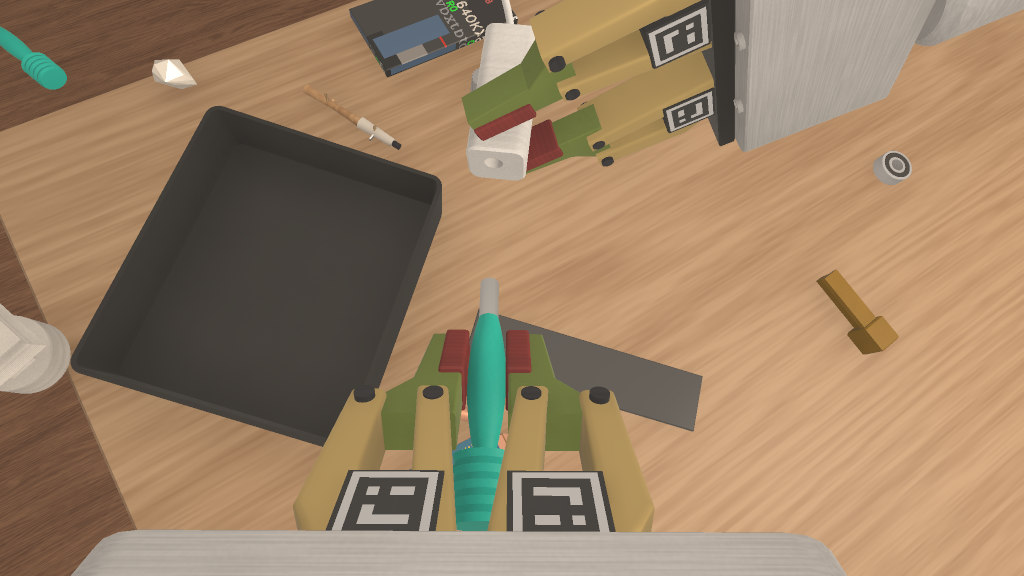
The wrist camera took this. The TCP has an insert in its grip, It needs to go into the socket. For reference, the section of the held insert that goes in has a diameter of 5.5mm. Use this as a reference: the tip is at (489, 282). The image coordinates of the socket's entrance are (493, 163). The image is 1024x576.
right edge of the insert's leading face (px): (498, 283)
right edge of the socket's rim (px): (502, 164)
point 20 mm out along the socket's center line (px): (485, 217)
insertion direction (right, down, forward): [0.12, -0.95, 0.30]
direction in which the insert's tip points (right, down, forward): [0.00, -0.83, 0.55]
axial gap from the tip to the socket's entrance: 44.0 mm
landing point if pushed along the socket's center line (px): (507, 153)
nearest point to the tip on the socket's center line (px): (475, 287)

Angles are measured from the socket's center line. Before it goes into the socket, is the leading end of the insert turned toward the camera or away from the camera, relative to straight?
away

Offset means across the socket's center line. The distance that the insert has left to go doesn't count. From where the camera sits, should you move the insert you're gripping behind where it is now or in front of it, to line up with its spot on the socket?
Behind

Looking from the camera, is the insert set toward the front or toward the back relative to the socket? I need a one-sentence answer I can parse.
It is set toward the front.

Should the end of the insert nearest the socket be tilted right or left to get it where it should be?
right

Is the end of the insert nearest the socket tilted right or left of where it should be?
left

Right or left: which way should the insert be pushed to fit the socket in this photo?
It should be pushed to the left.

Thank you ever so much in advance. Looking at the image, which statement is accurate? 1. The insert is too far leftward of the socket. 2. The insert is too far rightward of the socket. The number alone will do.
2
